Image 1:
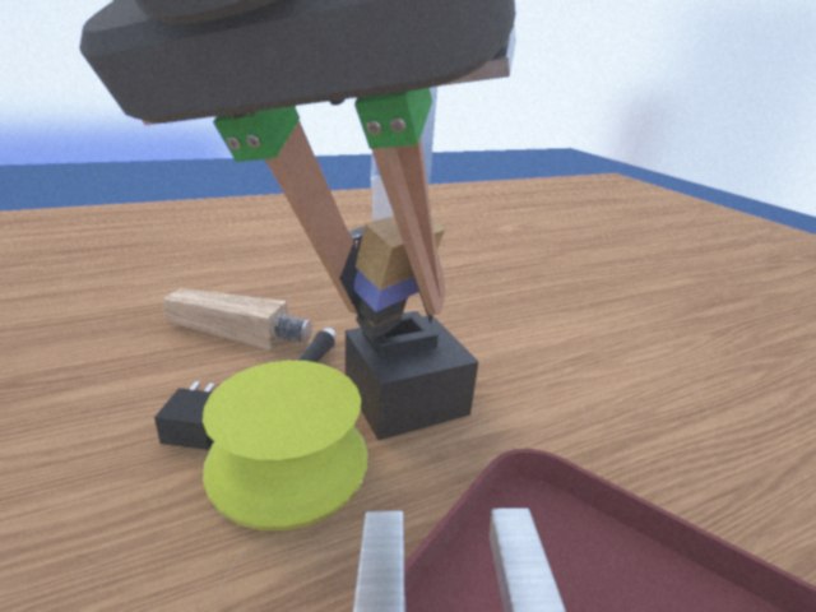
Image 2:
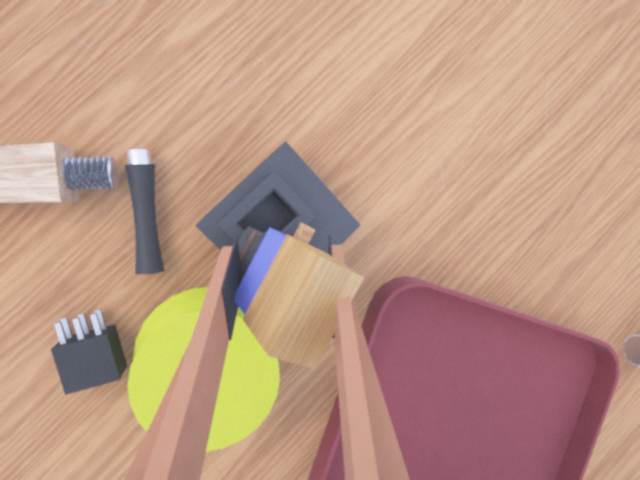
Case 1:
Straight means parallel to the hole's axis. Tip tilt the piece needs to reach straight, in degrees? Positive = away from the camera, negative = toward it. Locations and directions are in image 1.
-15°

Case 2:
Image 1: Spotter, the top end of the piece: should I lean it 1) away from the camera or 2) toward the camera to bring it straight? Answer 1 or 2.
1

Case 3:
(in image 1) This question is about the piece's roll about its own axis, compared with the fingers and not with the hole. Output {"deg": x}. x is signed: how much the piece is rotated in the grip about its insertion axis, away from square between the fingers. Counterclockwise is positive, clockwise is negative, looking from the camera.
{"deg": -32}

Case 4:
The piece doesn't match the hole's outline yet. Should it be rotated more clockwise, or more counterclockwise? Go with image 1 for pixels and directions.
It should be rotated more clockwise.

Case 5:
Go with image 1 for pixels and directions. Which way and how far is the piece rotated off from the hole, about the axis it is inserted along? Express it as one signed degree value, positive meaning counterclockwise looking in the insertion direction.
+20°

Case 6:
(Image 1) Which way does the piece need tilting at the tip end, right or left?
Right

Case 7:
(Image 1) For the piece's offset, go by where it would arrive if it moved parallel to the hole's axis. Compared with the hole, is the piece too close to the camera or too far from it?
Too close

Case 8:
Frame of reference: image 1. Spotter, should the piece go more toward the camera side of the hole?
No

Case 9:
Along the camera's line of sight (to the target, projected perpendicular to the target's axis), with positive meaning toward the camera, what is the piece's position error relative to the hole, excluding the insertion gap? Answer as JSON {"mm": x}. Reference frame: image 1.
{"mm": 8.3}

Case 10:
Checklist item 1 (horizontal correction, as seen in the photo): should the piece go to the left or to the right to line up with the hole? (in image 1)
Right

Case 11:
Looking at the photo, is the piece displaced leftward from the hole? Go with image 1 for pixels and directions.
Yes

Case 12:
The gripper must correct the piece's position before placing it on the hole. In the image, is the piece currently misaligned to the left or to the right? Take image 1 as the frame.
To the left
